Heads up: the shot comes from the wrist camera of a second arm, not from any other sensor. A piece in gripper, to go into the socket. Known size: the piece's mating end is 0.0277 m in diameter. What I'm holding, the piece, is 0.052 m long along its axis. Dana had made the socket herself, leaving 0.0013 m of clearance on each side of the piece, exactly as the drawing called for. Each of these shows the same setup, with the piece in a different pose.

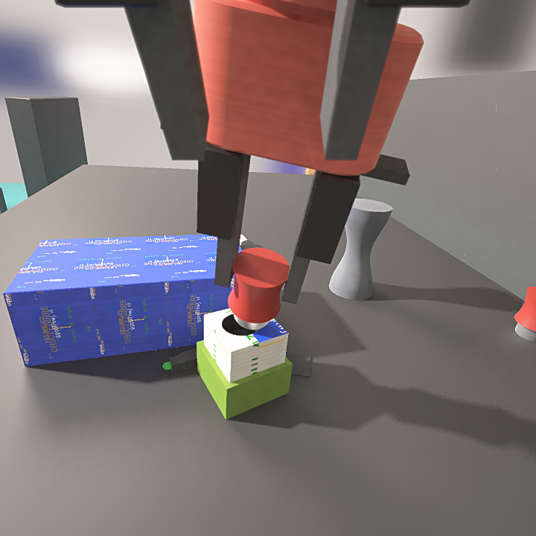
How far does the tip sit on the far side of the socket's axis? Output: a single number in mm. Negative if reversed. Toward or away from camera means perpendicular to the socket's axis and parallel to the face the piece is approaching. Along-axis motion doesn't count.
1.7
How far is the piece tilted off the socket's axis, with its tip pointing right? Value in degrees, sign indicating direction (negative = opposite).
-4
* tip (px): (251, 315)
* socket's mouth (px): (241, 323)
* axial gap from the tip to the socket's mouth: 6.7 mm

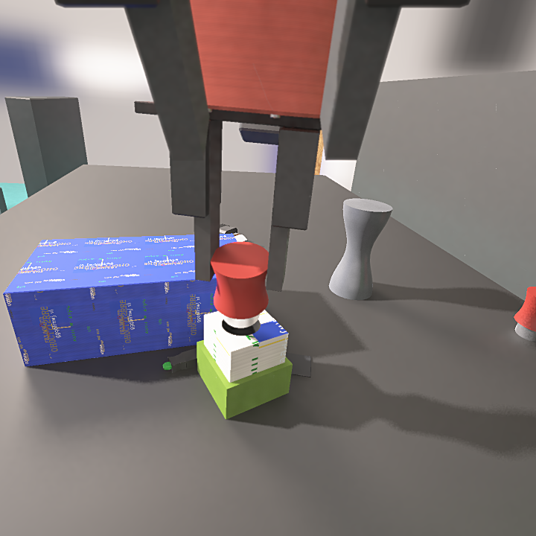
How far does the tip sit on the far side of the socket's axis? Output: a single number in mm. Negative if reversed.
-5.3
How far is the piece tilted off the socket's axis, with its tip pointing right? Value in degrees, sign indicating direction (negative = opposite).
2
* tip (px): (241, 314)
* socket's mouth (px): (241, 323)
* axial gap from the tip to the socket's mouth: 12.3 mm

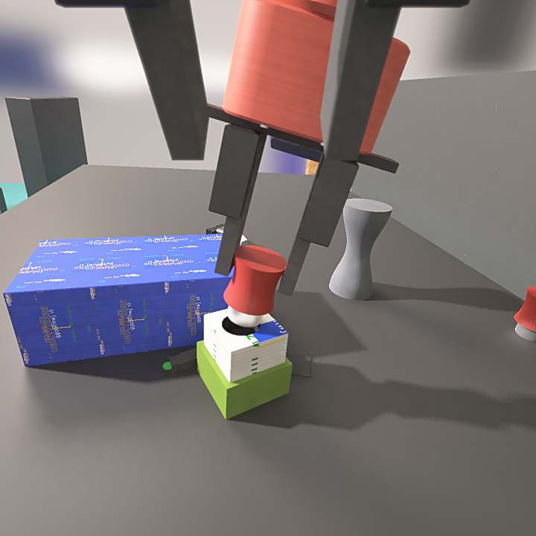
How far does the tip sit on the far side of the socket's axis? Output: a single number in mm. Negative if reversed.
3.8
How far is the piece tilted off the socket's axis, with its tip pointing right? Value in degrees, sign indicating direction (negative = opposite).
-11
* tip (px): (244, 316)
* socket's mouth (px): (241, 323)
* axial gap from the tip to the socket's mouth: 4.5 mm

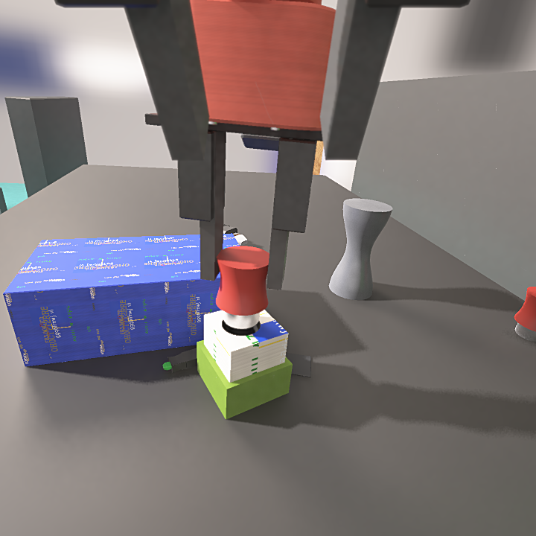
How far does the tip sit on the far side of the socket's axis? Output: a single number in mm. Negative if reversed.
0.0
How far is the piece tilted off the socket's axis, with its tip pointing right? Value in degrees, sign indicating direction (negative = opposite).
0
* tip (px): (241, 318)
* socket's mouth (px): (241, 323)
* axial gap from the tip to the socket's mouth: 4.9 mm

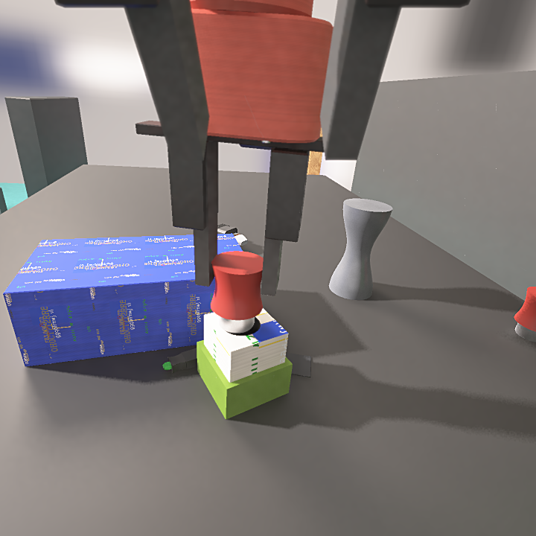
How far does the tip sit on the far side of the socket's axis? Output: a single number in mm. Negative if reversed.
0.8
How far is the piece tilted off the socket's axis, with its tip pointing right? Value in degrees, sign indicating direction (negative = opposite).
0
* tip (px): (236, 322)
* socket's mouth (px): (241, 323)
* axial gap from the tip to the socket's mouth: 0.2 mm

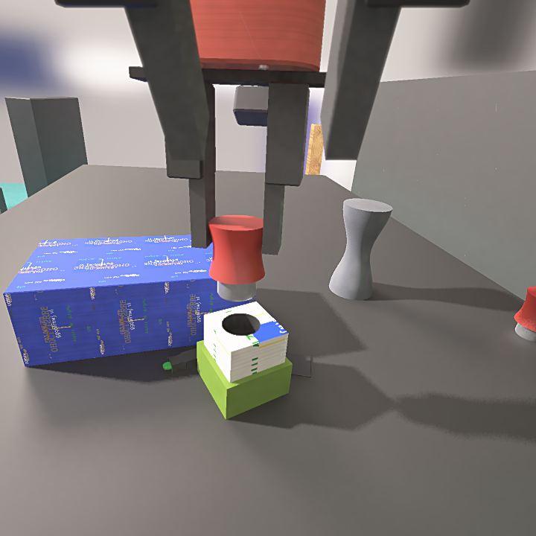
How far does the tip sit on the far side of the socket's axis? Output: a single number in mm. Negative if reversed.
-5.8
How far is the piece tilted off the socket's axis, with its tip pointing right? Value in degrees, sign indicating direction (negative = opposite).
2
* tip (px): (237, 292)
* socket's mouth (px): (241, 323)
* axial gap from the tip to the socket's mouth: 30.8 mm

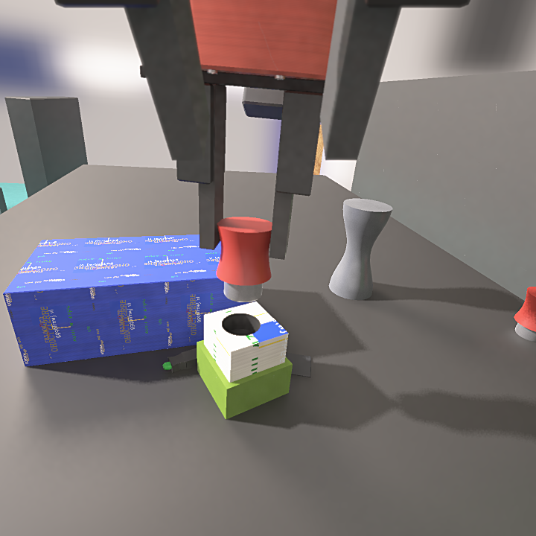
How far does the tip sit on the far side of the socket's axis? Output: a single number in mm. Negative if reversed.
-3.5
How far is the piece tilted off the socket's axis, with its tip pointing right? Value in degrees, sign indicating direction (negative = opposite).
0
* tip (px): (243, 293)
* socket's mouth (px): (241, 323)
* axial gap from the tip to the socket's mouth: 29.0 mm

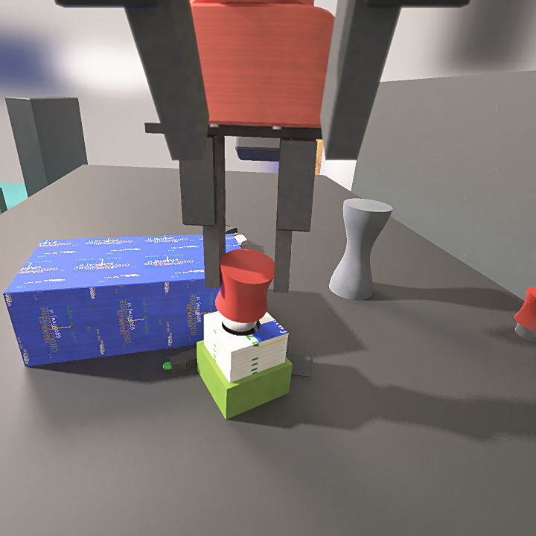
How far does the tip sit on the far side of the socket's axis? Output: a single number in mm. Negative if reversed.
1.4
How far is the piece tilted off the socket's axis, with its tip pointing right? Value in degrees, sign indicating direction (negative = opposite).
-6
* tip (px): (239, 318)
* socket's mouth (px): (241, 323)
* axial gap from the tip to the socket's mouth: 3.8 mm
